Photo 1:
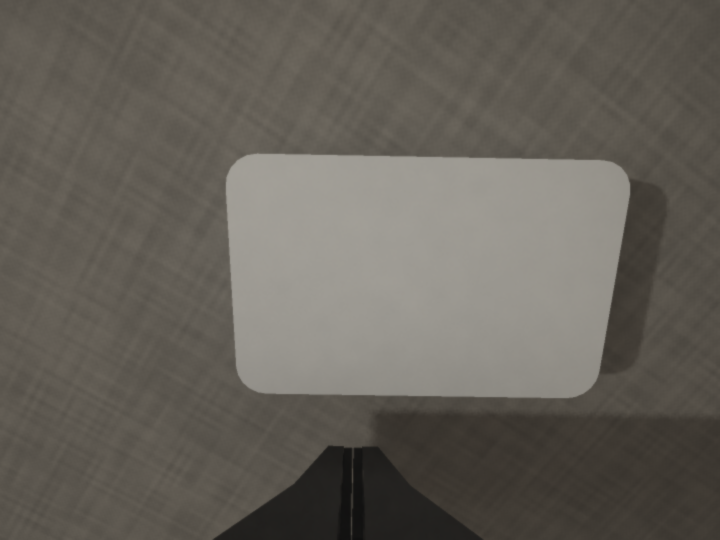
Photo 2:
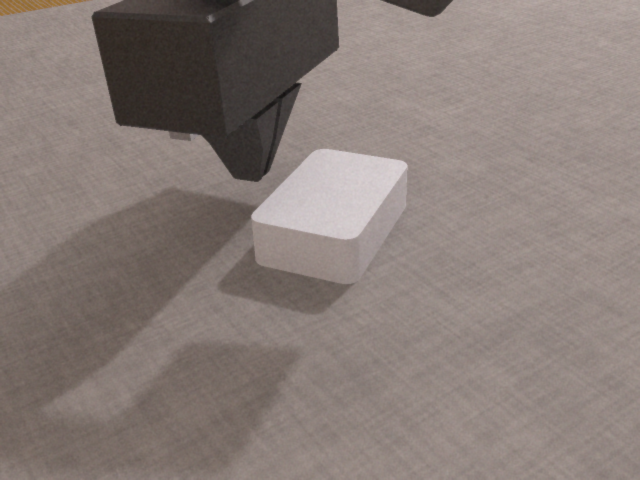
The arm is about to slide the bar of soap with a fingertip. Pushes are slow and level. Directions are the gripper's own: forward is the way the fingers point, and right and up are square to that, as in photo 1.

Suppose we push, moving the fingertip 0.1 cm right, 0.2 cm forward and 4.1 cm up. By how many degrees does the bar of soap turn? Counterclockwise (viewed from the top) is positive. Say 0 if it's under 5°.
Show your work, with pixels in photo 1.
The push goes from [352, 467] to [360, 316].
In photo 1, it goes mostly up.
The center of mass is at [415, 270].
The push's line passes left of the center of mass.
Pushing up, left of the center of mass, turns it clockwise.
Answer: -10

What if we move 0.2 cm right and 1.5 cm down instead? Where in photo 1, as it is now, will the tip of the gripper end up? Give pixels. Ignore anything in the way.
[357, 514]

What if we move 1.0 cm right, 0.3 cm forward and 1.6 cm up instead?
[395, 406]
